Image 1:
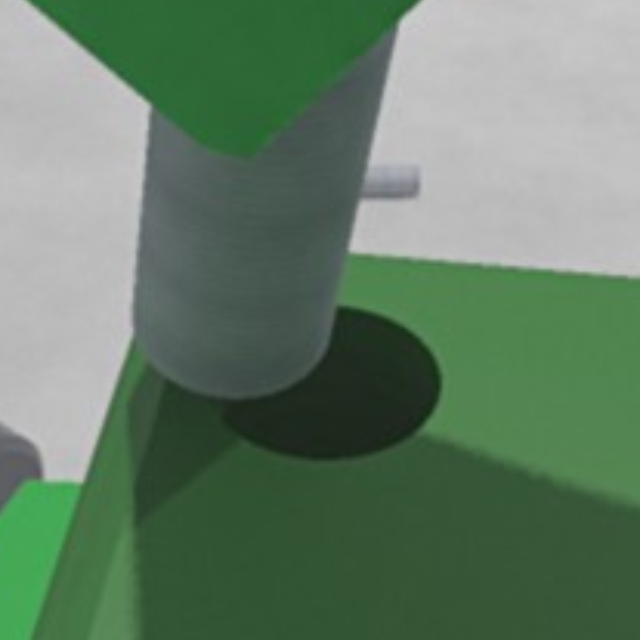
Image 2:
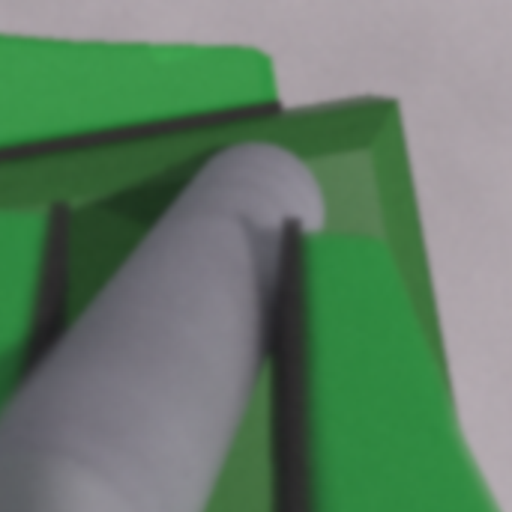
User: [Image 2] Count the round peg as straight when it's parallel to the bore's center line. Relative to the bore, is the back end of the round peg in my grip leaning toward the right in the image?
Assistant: No

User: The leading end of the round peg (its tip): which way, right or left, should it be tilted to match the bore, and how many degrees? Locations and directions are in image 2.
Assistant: Left, 11°

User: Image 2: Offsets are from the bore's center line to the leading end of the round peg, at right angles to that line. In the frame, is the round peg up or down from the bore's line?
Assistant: It's up from the line in the frame.

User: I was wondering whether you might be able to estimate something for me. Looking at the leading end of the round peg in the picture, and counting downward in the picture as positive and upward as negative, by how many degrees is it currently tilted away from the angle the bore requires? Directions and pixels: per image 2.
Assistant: -9°
